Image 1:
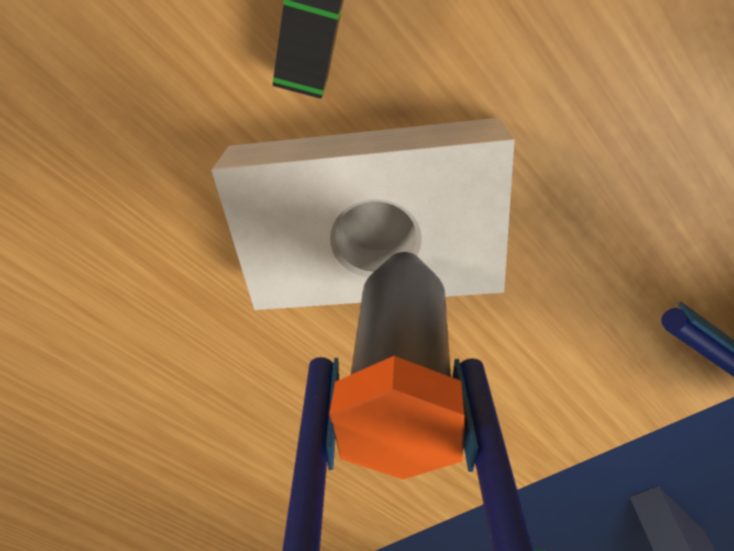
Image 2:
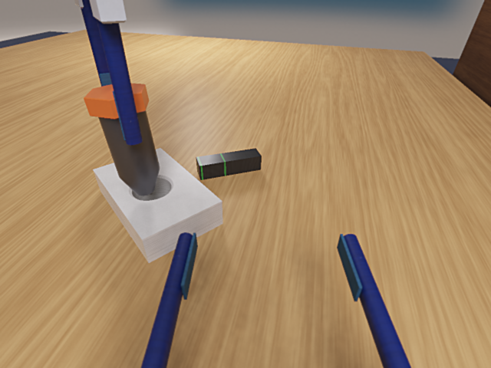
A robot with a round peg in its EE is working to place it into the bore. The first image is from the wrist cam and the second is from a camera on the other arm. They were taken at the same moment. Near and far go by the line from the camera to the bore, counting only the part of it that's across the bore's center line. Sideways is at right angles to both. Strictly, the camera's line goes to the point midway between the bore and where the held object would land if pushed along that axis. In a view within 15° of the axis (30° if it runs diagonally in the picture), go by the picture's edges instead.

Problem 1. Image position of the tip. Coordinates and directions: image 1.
(404, 267)

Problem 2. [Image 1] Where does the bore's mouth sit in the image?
(375, 240)

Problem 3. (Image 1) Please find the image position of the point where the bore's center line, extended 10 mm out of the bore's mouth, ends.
(375, 254)

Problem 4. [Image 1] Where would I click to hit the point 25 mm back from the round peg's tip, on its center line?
(403, 308)

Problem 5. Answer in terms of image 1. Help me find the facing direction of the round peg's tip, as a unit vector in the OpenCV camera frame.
[0.10, -0.60, 0.80]

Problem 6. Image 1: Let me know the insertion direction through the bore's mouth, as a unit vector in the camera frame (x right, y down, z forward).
[0.04, -0.57, 0.82]

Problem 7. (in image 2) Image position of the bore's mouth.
(151, 186)

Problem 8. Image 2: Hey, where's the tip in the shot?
(145, 190)

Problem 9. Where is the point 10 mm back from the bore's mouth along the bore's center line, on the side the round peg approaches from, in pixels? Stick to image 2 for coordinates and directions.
(149, 177)

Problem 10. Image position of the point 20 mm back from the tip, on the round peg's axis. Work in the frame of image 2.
(138, 168)

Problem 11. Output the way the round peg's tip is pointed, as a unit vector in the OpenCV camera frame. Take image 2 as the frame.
[0.04, 0.82, 0.56]

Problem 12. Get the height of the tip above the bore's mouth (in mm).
7.2

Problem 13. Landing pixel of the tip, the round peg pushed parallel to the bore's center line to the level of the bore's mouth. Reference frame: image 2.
(146, 197)

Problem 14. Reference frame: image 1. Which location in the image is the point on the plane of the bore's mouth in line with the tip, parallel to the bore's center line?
(403, 257)

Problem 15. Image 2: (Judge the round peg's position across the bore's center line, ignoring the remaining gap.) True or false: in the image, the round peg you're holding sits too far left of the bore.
True

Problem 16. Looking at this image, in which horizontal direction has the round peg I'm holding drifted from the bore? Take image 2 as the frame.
To the left.

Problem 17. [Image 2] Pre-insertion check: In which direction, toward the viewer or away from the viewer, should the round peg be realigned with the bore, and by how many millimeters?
Away from the viewer, 12.8 mm

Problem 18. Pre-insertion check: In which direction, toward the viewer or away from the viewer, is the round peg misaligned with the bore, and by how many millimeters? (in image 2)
Toward the viewer, 12.8 mm

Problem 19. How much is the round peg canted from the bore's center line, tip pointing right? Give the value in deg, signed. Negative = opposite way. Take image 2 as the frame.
2

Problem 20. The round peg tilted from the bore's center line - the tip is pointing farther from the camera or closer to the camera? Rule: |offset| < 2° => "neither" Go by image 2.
closer

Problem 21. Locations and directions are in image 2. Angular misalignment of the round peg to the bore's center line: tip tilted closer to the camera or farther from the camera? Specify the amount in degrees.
3° closer

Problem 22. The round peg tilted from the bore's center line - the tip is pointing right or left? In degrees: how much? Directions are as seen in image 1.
4° right

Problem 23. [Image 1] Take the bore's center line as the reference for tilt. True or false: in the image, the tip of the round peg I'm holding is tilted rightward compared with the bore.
True
